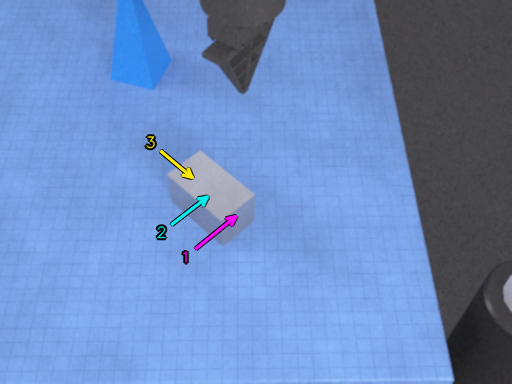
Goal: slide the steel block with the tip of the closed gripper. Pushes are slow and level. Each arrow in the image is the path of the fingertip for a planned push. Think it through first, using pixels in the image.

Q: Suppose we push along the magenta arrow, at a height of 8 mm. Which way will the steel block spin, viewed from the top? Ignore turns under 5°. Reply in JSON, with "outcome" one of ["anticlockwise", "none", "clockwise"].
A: Center of mass: [211, 197]
Path: [196, 248] to [235, 216]
Looking along the push, its line passes 27 mm right of the center of mass.
Pushing on the right turns it counterclockwise.
Answer: {"outcome": "anticlockwise"}
